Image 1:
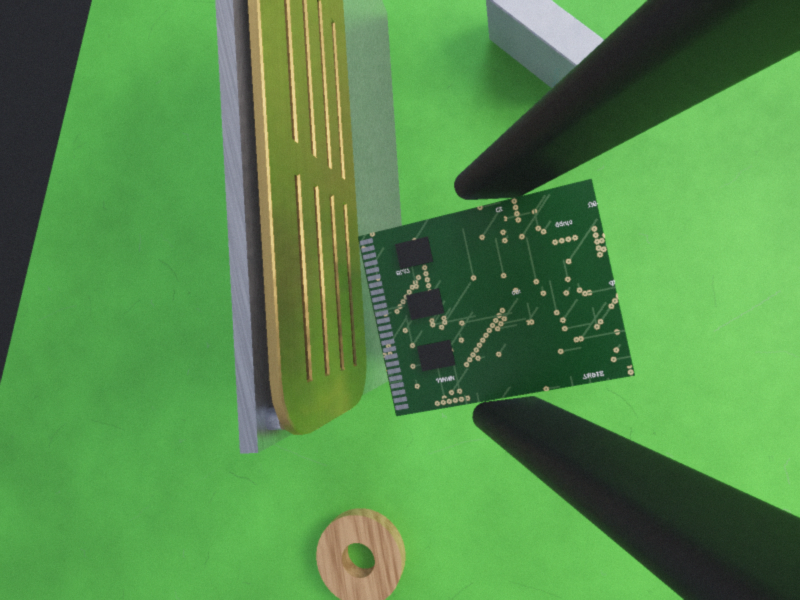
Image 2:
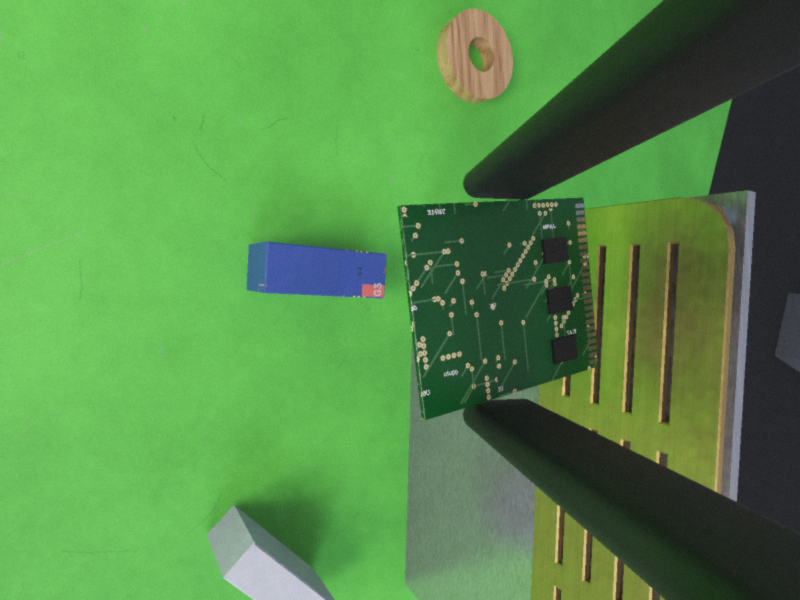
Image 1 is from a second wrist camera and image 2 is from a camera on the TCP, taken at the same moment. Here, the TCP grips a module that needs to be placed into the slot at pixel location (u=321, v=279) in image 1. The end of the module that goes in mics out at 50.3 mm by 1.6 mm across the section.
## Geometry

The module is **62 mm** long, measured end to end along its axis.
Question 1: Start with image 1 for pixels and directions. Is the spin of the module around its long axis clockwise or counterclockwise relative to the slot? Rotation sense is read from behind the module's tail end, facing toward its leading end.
Counterclockwise
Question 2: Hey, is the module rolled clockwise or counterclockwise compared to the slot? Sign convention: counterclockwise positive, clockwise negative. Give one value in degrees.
3.1
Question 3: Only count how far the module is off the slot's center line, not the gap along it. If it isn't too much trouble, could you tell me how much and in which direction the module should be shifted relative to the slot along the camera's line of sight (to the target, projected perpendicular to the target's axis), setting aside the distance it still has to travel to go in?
5.1 mm toward the camera
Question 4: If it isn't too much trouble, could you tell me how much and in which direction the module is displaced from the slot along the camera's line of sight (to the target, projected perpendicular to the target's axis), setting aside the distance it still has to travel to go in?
5.1 mm away from the camera
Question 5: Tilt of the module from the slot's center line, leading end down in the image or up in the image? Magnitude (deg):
Down, 7.7°
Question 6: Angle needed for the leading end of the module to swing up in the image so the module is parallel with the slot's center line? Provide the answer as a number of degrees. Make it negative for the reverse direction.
7.7
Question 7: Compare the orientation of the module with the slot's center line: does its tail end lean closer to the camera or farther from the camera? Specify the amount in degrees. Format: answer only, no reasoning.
Farther, 1.2°
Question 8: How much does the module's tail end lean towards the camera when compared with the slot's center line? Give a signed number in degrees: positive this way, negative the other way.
-1.2
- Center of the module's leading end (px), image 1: [377, 326]
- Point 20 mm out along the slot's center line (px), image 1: [393, 272]
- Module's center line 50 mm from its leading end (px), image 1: [562, 287]
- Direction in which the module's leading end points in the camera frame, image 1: [-0.96, 0.21, 0.19]
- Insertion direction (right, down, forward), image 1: [-0.97, 0.08, 0.21]
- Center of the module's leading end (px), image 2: [589, 283]
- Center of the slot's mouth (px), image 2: [631, 329]
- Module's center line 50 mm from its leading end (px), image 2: [453, 306]
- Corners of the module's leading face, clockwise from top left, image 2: [579, 200], [584, 199], [598, 364], [594, 363]
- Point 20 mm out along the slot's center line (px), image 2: [588, 331]
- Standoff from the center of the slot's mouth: 13.1 mm
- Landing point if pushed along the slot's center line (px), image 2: [616, 283]
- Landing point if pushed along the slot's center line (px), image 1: [332, 329]
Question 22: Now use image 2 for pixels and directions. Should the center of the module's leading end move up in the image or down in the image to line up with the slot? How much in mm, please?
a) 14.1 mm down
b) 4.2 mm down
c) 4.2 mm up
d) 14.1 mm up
a
